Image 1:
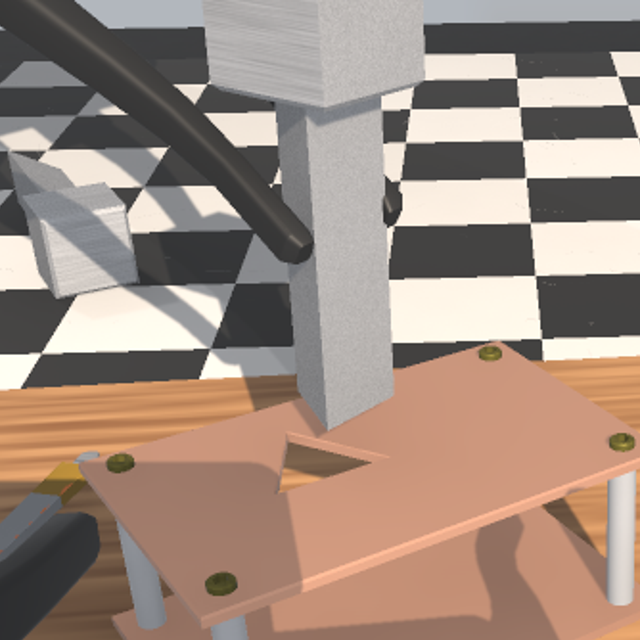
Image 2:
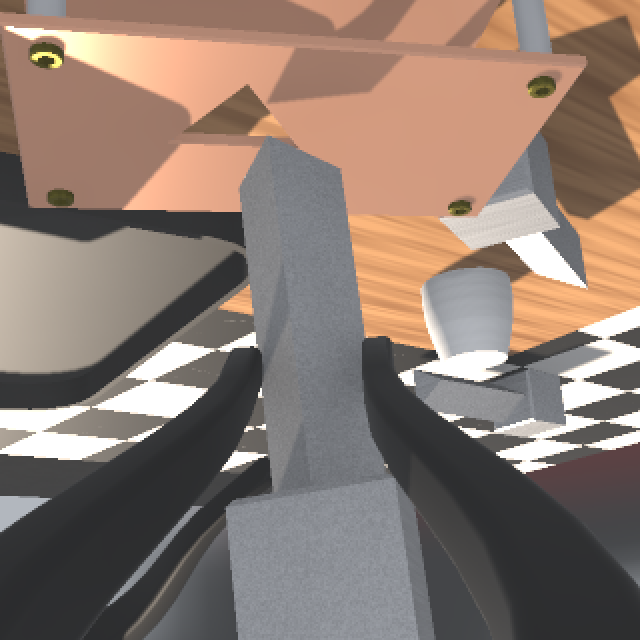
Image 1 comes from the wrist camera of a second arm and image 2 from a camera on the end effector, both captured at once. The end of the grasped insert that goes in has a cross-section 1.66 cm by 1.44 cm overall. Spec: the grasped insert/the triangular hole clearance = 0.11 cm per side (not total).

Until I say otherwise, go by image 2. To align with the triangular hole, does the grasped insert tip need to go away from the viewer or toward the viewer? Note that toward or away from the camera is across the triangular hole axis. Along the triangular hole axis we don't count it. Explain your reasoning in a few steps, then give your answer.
Image 2: tip at (282, 164), triangular hole at (238, 126)
Image 1: tip at (340, 405), triangular hole at (317, 460)
Let g be the gap along the axis, d the offset away from image 2's camera, and s the offset to the right in image 2
s ≈ 6.4 mm
In image 2 it looks 5.9 mm out along the axis: 0.86 g + 0.5 d - 0.01 s = 5.9
In image 1 it looks 8.8 mm out along the axis: 0.87 g - 0.42 d + 0.26 s = 8.8
Solving: g = 7.6 mm, d = -1.2 mm
Answer: Away
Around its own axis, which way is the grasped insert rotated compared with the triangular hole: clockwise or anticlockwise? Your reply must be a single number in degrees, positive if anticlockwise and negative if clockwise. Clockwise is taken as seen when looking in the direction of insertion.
22
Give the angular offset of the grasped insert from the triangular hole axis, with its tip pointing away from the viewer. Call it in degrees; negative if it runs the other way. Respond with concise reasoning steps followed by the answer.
If it were straight, the grasped insert would be seen about 62° from end-on
It's seen about 61° from end-on
Its rear end leans 62 - 61 = 1° toward the viewer, so its tip points away from the viewer
Answer: 1
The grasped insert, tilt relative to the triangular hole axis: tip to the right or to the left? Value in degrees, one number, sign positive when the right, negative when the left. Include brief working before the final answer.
Tip at (282, 164)
50 mm back along its center line: (323, 478)
If it were straight, that would be at (306, 481)
The difference has a component of 17.0 px to the right
At about 7.15 px/mm, that's 17.0 / 7.15 = 2.4 mm
Its rear end leans asin(2.4 / 50) = 3° that way, so its tip points to the left
Answer: -3
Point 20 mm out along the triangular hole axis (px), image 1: (304, 352)
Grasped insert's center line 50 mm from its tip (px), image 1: (320, 107)
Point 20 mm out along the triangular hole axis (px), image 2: (245, 242)
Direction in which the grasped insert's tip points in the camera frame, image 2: [-0.16, -0.94, 0.31]
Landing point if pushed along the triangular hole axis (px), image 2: (279, 121)
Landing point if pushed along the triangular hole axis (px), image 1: (344, 444)
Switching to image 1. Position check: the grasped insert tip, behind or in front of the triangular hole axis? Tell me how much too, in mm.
Behind, 4.4 mm
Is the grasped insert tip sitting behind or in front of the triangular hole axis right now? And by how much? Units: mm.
Behind, 4.4 mm
